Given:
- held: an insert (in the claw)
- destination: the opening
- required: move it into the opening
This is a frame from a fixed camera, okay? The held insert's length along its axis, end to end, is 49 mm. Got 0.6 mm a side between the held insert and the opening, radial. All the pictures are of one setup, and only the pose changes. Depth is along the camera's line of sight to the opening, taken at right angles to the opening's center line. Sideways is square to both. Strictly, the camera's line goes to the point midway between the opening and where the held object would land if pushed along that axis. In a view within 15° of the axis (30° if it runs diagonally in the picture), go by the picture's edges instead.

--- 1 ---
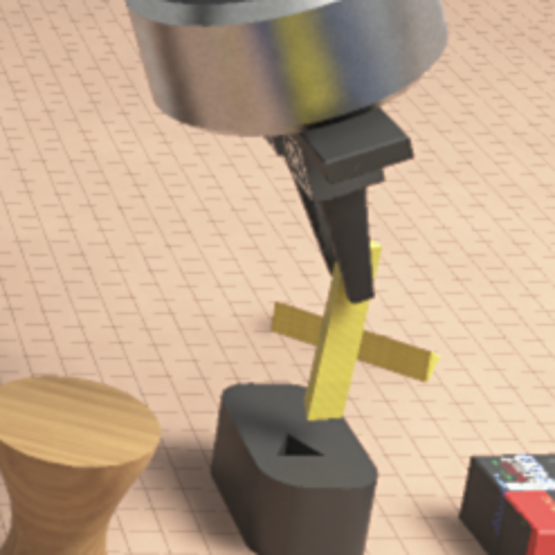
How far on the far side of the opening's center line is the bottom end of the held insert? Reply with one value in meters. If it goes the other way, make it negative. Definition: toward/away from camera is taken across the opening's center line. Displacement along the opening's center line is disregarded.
0.0079

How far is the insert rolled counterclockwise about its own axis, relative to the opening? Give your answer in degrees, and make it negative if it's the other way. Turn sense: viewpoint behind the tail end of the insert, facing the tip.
17

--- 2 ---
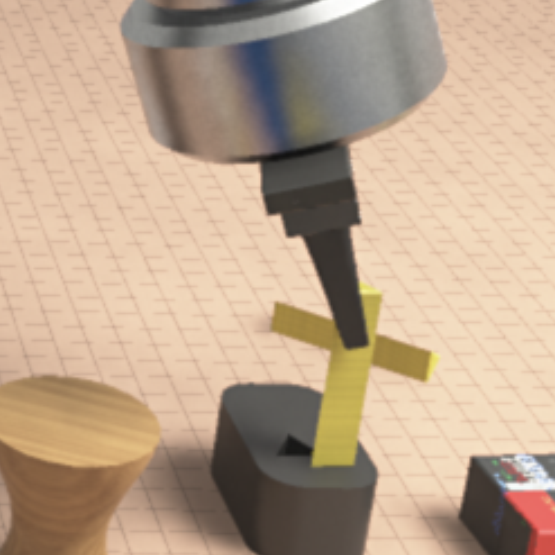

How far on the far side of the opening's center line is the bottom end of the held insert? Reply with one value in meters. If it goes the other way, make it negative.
-0.0034

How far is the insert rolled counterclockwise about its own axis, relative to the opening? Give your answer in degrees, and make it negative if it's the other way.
2

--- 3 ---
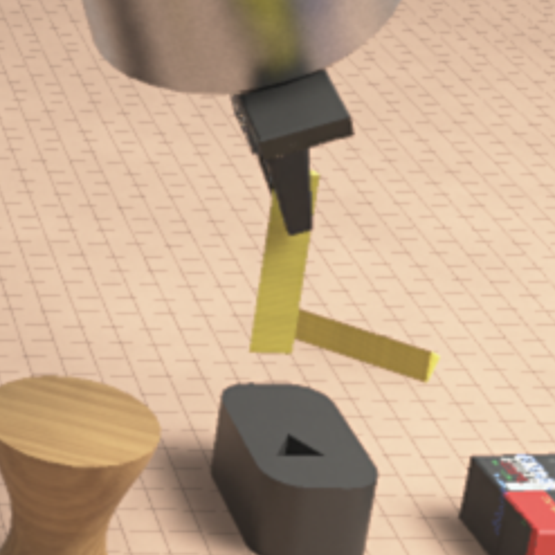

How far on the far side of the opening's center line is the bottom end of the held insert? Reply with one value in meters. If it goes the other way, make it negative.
-0.0059

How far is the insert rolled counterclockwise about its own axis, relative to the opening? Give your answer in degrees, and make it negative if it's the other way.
-3

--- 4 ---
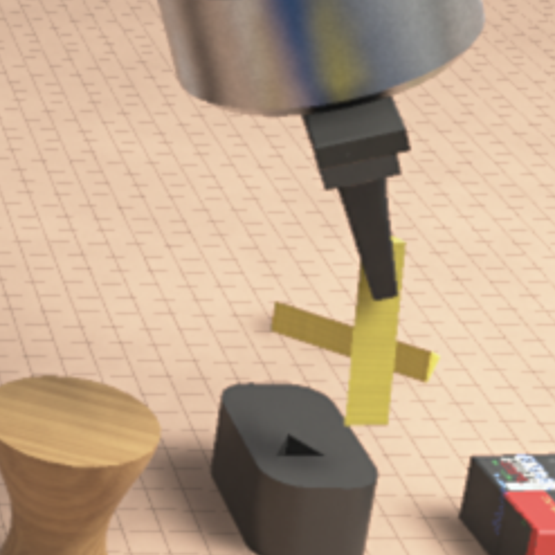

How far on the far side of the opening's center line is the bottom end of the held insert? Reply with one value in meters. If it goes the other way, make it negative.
-0.0054

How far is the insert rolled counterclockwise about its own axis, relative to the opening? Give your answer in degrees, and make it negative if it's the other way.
-2

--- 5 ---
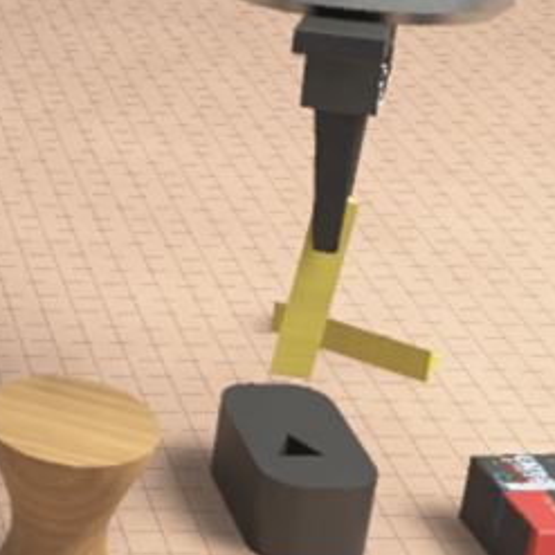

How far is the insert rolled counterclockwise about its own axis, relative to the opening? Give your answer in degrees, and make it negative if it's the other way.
-3

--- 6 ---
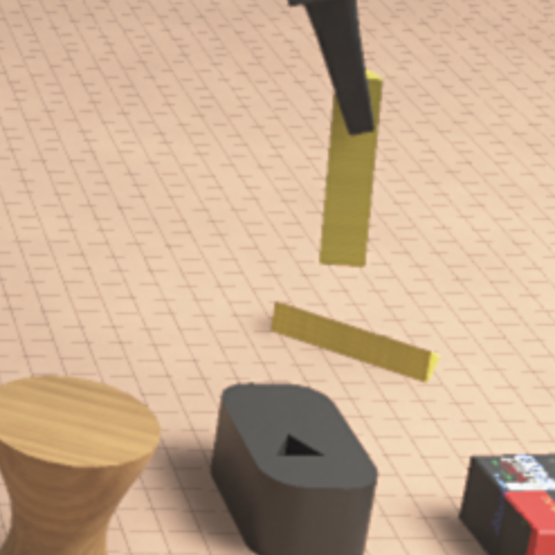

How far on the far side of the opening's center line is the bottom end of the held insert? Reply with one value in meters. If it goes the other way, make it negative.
-0.0065

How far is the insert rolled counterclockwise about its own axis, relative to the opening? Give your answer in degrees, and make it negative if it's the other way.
-17

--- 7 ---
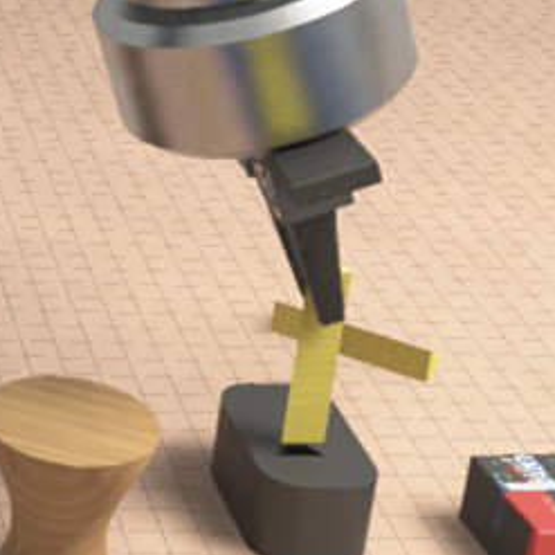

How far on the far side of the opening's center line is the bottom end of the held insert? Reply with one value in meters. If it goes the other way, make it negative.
0.0000

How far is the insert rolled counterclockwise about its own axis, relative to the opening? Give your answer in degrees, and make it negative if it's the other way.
0
